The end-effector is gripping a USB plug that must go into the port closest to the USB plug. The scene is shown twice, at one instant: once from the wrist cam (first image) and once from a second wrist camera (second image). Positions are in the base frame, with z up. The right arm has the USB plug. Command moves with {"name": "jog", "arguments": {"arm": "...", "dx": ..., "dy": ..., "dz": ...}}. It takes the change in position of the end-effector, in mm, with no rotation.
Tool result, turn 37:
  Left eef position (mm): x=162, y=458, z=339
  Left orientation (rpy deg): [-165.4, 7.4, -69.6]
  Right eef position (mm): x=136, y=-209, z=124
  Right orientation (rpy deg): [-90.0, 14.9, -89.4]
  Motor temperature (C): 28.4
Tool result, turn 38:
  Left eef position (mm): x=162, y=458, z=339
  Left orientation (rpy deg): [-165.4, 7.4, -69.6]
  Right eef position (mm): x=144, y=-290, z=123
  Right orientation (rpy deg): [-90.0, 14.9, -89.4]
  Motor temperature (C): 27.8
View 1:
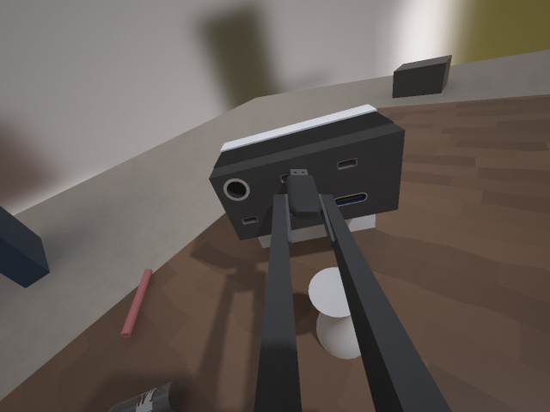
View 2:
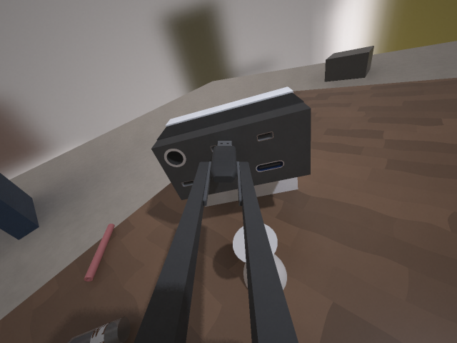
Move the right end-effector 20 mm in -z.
{"name": "jog", "arguments": {"arm": "right", "dx": 0, "dy": 0, "dz": -20}}
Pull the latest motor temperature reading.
27.8 C
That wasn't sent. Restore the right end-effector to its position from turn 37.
{"name": "jog", "arguments": {"arm": "right", "dx": -8, "dy": 81, "dz": 1}}
